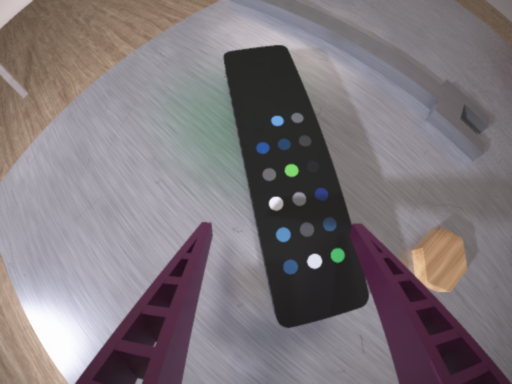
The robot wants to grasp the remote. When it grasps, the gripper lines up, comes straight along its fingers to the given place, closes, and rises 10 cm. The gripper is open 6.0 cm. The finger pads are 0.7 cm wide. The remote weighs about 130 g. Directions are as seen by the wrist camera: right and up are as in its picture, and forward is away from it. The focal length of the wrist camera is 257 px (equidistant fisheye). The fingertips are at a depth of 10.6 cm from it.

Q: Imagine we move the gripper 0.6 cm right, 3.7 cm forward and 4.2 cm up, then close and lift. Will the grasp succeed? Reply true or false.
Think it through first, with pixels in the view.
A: Open fingertips: [233, 145] and [336, 147]
Their height above the table: 1.4 cm
Way in: clear.
The fingers overlap it by 1.0 cm from their tips.
Width at the pads: 5.0 cm
Once gripped, the pads press on it about 15° from head-on.
Weight: about 130 g
Center of mass: [284, 158]
The pads can hold that.
Answer: true

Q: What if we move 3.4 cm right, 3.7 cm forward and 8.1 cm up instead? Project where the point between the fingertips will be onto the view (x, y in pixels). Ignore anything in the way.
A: [330, 86]

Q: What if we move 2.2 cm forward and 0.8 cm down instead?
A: [278, 240]
